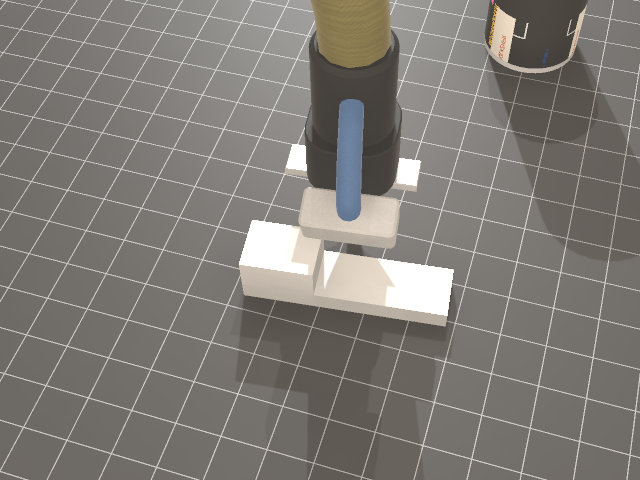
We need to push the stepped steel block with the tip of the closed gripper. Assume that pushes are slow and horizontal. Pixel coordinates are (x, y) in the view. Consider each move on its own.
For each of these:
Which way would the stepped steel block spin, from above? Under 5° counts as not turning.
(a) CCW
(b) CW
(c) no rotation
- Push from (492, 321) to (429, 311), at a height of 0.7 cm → c
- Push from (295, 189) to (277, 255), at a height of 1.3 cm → a
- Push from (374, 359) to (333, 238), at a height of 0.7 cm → a
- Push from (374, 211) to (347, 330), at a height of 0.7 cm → b
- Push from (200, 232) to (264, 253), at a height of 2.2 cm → c
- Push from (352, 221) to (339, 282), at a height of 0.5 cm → b
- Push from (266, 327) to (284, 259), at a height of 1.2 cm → b
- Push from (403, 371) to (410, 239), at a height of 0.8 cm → a
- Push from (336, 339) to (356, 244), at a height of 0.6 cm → a
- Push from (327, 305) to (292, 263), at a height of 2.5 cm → b
